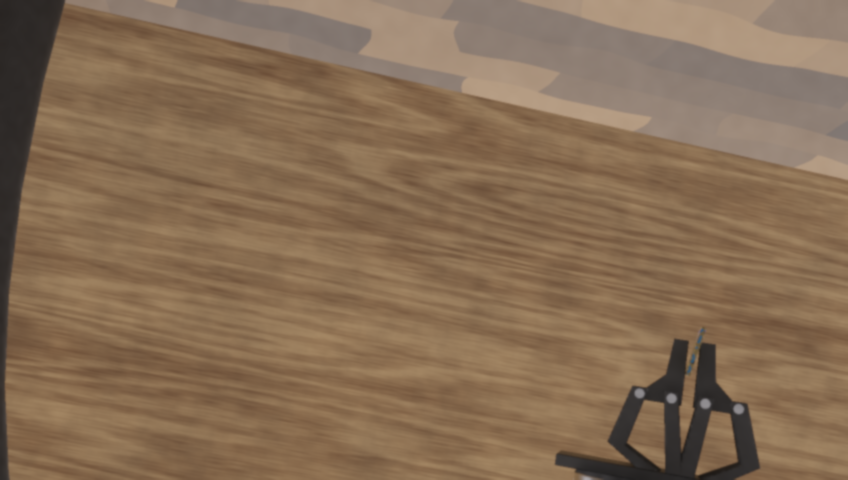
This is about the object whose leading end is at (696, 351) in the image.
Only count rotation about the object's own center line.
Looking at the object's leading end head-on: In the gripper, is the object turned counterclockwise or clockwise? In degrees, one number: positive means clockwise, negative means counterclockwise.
11
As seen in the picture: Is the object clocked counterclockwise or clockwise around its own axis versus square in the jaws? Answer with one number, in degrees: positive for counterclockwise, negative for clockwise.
-11
